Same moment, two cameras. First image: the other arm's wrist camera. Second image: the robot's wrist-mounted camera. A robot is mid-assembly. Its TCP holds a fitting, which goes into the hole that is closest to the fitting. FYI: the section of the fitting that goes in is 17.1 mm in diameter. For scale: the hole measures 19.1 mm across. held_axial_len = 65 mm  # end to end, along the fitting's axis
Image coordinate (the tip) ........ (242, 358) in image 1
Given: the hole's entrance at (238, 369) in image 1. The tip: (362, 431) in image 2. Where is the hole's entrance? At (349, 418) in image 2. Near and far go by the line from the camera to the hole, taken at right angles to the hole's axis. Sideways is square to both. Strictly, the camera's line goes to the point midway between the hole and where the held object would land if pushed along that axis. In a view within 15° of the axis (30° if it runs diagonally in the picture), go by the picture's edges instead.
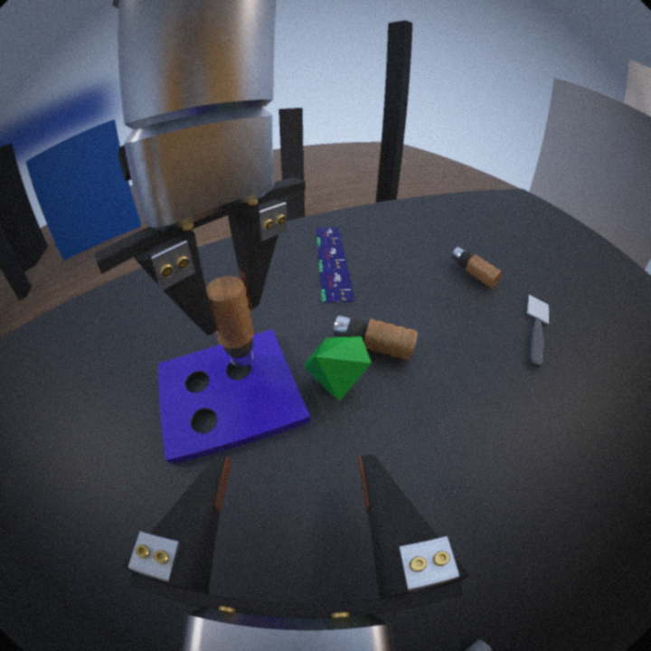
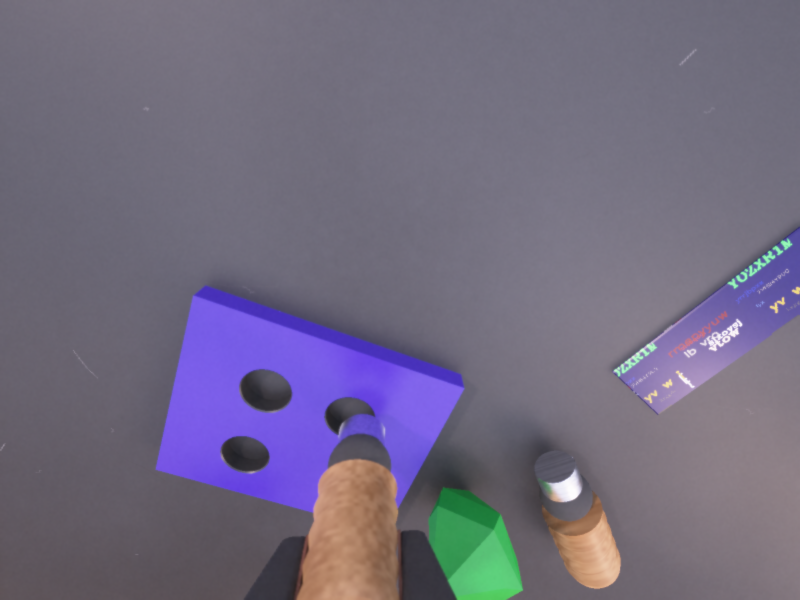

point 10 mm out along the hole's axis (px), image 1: (235, 361)
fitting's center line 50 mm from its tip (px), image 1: (228, 307)
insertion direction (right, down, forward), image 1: [-0.01, 0.71, 0.70]
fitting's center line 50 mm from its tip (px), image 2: (351, 562)
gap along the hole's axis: 8.1 mm
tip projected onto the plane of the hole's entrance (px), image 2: (364, 417)
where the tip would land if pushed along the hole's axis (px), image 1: (244, 364)
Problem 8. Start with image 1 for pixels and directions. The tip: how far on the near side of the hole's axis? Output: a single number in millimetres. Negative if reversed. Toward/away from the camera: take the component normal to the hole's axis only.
-2.2
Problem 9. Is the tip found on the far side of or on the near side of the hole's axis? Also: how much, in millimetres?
far side, 2.2 mm
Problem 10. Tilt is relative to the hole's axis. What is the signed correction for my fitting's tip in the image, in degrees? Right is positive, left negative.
2°
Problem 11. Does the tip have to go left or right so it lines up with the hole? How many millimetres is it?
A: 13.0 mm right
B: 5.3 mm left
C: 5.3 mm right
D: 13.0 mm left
B
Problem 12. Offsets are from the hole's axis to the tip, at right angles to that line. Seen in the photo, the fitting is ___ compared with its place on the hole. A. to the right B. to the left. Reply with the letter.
A
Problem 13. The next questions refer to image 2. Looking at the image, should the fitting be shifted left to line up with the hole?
Yes
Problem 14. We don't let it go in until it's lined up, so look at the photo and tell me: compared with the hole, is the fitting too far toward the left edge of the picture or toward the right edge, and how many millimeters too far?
Toward the right edge, 5.6 mm
